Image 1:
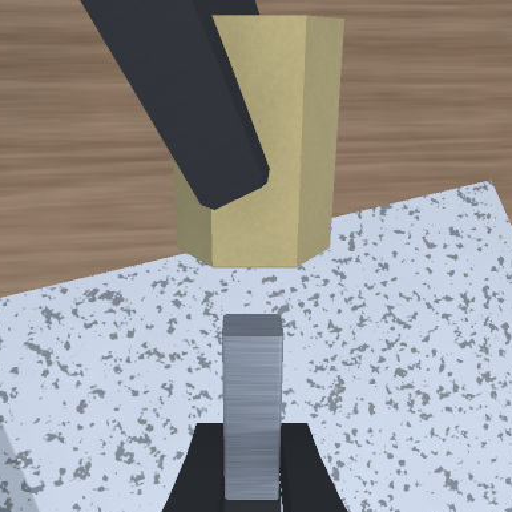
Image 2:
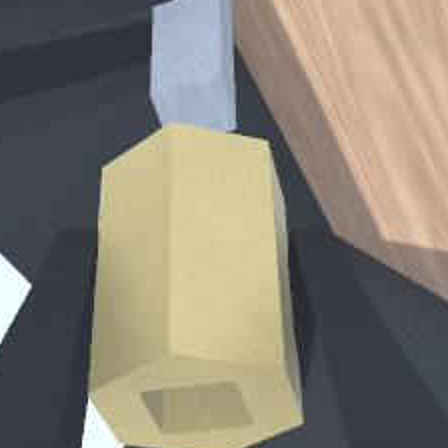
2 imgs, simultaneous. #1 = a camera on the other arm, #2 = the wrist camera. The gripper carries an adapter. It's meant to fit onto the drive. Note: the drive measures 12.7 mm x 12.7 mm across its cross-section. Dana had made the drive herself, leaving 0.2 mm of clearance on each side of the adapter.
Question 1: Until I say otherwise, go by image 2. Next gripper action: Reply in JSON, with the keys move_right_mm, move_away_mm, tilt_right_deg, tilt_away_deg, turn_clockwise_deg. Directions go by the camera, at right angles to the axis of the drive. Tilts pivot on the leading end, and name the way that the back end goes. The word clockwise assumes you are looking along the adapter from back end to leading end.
{"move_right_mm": -0.1, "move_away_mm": -0.1, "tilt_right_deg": 0, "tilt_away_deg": 0, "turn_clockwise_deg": 0}
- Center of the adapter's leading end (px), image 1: (253, 248)
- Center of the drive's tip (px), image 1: (252, 324)
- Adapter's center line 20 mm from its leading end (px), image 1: (254, 142)
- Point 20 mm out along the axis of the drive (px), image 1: (253, 230)
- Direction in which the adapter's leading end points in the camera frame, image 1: [0.00, 0.88, 0.47]
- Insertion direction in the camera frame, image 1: [0.00, 0.88, 0.47]
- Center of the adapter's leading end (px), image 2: (195, 183)
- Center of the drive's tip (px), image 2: (194, 111)
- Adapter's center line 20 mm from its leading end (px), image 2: (196, 286)
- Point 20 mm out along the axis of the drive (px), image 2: (194, 201)
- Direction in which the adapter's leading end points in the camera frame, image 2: [0.00, -0.76, 0.65]
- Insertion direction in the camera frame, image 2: [0.01, -0.76, 0.65]
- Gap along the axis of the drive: 16 mm
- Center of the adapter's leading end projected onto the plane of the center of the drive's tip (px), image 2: (194, 111)
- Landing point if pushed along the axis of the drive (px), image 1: (253, 324)
